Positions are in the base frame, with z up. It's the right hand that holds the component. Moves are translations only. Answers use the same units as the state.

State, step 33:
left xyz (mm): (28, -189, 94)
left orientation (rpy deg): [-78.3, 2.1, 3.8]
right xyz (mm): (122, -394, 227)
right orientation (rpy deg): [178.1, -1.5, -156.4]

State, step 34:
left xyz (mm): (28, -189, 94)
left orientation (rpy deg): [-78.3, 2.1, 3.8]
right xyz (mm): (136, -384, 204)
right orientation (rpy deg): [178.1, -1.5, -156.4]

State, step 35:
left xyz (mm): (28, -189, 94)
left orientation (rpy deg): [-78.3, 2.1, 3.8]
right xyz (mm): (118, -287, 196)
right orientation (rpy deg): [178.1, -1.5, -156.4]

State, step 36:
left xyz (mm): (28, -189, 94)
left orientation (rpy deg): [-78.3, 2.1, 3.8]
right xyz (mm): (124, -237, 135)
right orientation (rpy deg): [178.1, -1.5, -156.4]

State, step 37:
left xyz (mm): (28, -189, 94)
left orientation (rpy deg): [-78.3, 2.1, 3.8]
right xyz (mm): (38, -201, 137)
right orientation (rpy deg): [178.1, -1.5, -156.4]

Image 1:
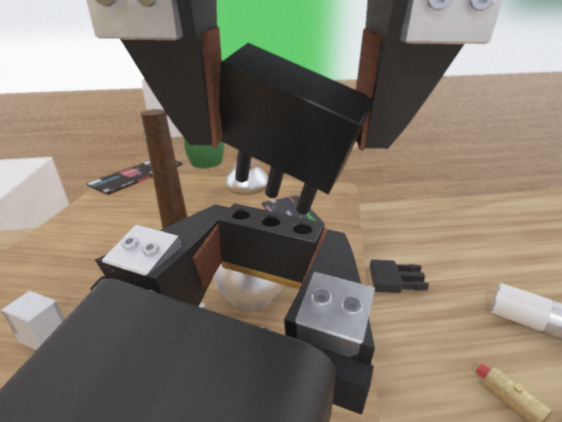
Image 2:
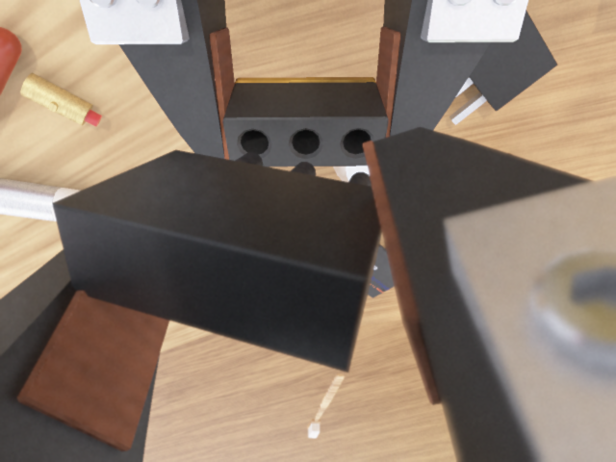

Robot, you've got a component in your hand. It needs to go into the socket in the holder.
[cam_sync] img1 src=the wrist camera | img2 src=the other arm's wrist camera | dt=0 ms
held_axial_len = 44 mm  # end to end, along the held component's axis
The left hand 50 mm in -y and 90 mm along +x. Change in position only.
(90, -50, 0)
